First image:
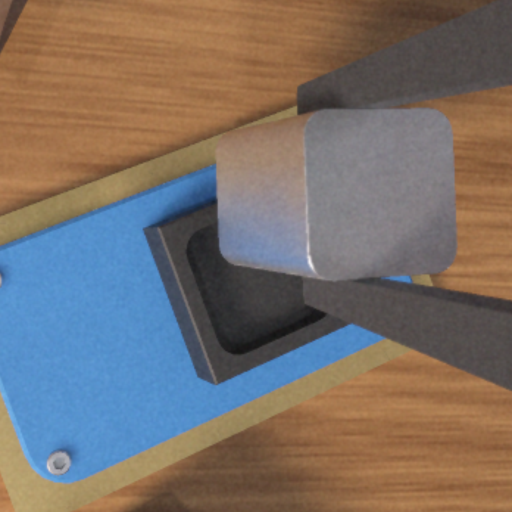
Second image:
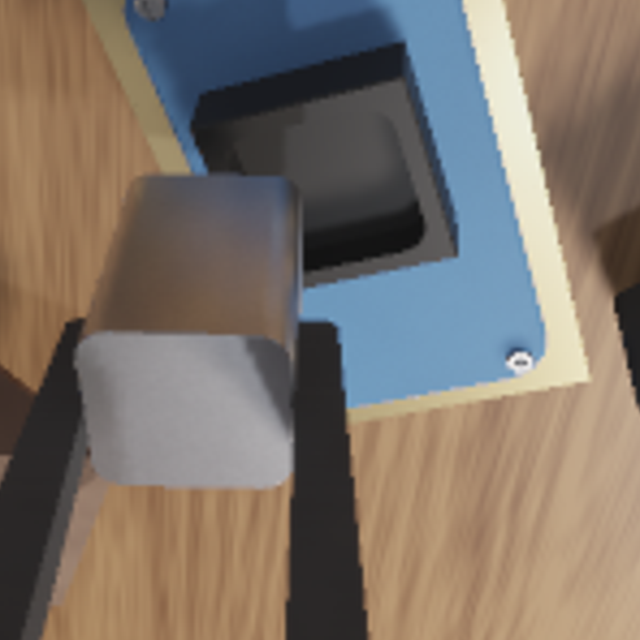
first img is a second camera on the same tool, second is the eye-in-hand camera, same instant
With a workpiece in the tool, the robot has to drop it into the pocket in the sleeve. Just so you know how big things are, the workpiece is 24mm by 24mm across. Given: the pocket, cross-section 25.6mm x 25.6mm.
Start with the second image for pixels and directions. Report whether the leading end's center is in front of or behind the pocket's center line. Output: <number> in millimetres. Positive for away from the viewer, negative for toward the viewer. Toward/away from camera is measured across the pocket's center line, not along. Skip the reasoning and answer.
3

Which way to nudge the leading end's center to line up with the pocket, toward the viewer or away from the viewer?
Toward

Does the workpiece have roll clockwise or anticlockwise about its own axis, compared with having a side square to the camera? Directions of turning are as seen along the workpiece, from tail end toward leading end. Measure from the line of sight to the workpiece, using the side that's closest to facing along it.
Anticlockwise

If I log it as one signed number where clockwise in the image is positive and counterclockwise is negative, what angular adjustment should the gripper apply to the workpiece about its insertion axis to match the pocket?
-18°

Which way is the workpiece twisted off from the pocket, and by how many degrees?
Clockwise, 18°

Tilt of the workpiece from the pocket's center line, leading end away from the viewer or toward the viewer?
Away
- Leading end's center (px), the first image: (279, 196)
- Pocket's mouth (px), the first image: (260, 275)
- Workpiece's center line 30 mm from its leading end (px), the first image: (365, 193)
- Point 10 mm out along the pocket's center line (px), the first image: (281, 277)
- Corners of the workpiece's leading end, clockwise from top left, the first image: (214, 130), (336, 128), (341, 259), (219, 266)
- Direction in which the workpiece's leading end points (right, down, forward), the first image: [-0.27, 0.02, 0.96]
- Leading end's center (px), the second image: (217, 247)
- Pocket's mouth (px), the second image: (327, 196)
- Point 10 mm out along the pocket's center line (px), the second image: (323, 234)
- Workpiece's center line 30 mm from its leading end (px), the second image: (192, 388)
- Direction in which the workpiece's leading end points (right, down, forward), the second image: [0.02, -0.58, 0.81]
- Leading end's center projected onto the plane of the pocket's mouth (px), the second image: (230, 197)
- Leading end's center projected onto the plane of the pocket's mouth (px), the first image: (252, 200)
